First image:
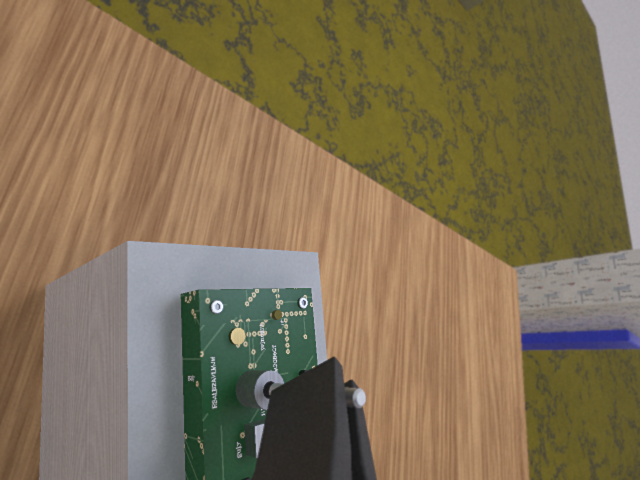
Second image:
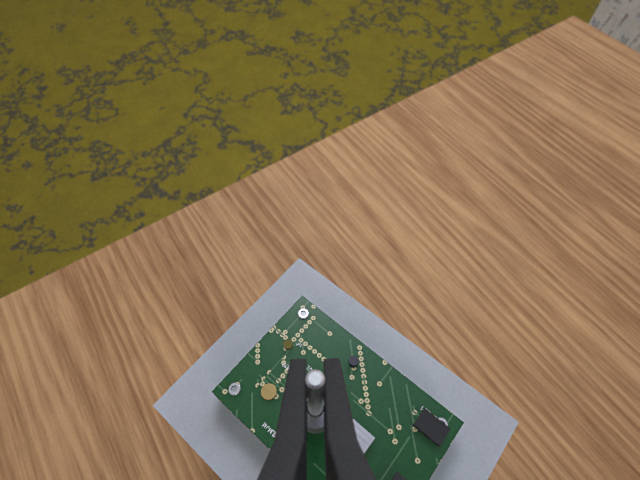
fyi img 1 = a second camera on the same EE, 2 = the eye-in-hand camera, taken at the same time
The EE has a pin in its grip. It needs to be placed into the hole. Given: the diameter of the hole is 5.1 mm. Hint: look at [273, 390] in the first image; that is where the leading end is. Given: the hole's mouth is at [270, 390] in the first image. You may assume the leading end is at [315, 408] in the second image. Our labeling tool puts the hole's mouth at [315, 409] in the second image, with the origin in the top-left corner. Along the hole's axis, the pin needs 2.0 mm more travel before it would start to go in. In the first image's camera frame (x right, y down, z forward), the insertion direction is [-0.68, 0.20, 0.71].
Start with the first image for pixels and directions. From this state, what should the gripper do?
It's lined up and straight, so slide it straight in.
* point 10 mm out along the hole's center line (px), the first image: [291, 391]
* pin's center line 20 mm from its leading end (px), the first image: [320, 394]
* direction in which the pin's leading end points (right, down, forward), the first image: [-0.68, 0.20, 0.71]
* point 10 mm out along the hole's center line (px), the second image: [315, 402]
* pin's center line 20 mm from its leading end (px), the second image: [315, 392]
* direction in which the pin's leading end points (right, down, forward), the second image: [-0.01, 0.53, 0.85]
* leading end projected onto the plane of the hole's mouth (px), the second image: [315, 409]
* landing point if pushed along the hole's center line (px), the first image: [269, 390]
